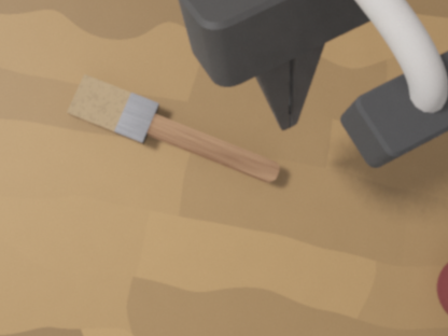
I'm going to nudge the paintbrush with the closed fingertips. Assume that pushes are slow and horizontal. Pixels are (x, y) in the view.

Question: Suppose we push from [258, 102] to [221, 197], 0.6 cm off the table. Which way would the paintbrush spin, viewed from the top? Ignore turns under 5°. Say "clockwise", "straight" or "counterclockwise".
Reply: clockwise
